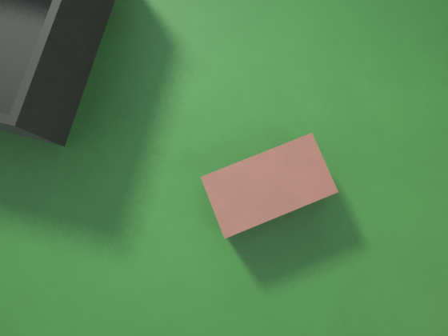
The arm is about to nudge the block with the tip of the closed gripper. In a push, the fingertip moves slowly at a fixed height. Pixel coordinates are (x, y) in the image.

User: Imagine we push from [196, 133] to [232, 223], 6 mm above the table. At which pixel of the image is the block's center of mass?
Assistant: [267, 186]

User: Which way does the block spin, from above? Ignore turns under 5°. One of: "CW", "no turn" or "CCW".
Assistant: CCW
